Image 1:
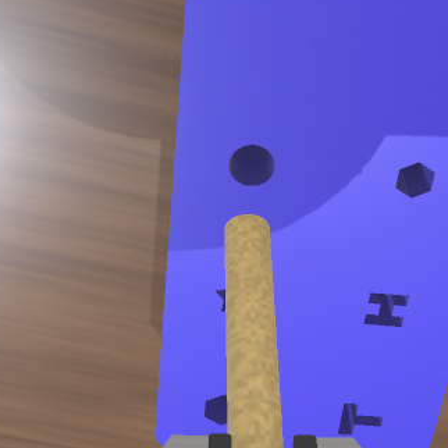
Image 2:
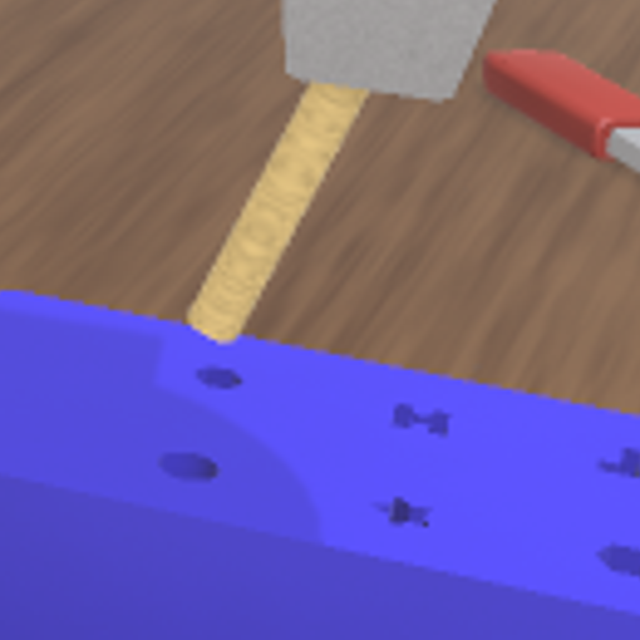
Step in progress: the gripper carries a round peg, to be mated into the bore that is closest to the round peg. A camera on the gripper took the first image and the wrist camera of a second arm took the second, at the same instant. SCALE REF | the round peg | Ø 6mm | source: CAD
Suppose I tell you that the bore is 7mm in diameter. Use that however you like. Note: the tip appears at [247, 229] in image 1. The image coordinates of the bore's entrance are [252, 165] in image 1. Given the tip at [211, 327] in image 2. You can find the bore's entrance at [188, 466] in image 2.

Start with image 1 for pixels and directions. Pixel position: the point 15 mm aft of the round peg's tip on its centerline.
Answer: [250, 322]
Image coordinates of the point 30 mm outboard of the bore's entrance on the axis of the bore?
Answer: [254, 279]
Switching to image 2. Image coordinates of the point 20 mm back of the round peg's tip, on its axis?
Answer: [290, 179]
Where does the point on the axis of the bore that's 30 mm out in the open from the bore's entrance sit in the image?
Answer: [226, 229]
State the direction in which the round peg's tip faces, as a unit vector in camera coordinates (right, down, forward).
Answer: [-0.37, 0.85, 0.38]
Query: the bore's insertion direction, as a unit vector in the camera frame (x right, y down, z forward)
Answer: [-0.07, 0.93, 0.36]
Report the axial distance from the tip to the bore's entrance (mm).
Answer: 18.2
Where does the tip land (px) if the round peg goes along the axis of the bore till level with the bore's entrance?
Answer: [188, 469]
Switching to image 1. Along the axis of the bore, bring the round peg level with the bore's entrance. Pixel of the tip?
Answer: [246, 166]
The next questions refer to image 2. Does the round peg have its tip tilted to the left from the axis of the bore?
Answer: Yes
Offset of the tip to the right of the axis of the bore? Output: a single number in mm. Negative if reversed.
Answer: +0.1
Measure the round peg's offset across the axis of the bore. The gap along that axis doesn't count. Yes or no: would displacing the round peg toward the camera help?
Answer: No
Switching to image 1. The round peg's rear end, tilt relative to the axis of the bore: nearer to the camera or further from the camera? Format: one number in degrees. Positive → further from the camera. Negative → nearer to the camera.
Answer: +17
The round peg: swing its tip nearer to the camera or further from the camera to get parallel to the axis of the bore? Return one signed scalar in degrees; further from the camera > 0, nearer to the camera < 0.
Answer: +17
